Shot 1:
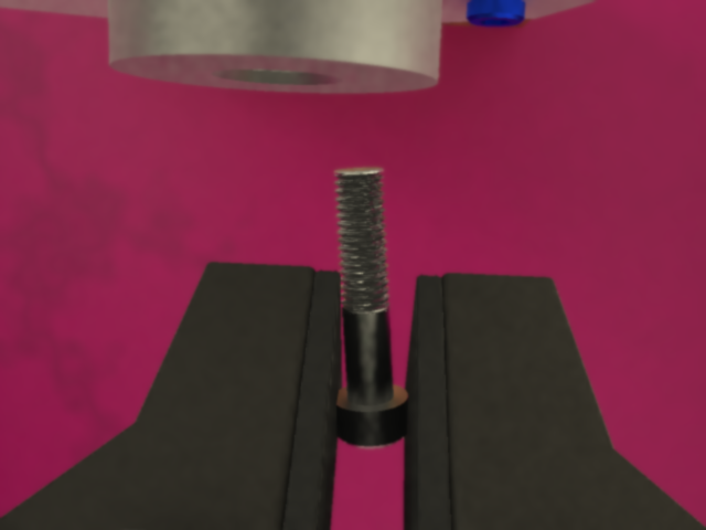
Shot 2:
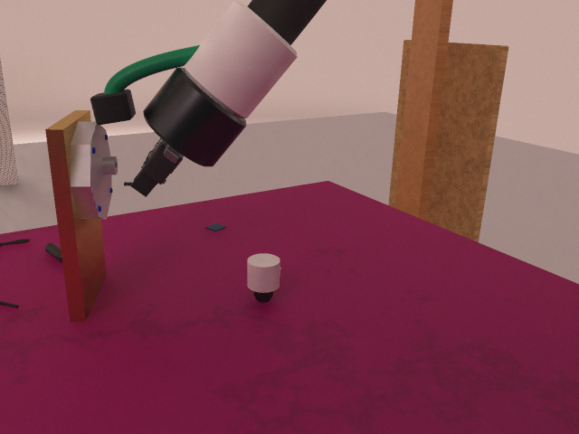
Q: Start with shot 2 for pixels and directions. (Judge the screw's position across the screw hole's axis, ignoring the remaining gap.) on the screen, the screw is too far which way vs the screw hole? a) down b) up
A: a

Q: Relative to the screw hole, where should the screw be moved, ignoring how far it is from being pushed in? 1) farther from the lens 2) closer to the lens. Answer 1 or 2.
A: 2

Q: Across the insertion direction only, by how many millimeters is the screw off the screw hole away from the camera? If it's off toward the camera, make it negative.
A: +8 mm

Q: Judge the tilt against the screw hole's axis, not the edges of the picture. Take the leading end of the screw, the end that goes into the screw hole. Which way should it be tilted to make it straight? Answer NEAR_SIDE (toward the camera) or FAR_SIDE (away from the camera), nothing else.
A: FAR_SIDE

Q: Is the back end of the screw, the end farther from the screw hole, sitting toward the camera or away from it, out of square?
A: Away from it

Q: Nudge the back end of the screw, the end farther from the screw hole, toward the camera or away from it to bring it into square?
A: Toward the camera

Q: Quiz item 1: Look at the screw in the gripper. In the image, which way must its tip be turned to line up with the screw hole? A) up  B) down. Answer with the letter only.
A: B
